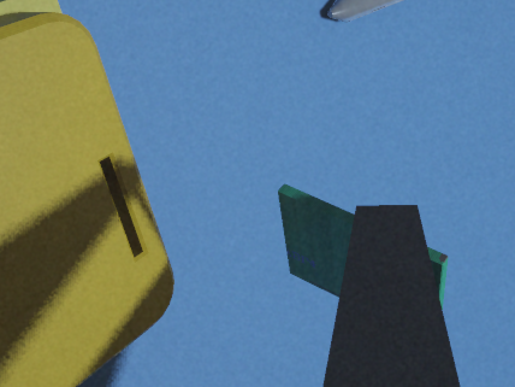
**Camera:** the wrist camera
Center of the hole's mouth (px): (124, 208)
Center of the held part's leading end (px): (286, 230)
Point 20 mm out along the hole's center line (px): (185, 224)
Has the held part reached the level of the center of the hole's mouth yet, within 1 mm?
No
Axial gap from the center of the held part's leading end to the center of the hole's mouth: 44.5 mm
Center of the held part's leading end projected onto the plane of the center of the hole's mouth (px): (135, 195)
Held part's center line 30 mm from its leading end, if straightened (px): (425, 262)
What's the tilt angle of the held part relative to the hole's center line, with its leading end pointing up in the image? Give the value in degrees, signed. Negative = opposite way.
+11
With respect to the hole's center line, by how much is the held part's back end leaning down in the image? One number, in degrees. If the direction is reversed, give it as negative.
+11
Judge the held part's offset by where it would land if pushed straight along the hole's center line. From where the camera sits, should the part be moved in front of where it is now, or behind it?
in front
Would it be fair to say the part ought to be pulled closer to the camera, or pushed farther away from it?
pulled
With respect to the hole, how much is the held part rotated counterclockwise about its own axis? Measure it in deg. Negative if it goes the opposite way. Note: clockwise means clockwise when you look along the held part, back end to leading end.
+12
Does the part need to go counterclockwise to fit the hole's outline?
No
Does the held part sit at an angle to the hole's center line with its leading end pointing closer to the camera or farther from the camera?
Closer
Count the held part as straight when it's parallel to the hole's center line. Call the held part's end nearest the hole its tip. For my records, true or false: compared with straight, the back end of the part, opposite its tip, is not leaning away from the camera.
False
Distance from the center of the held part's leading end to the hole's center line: 3.9 mm
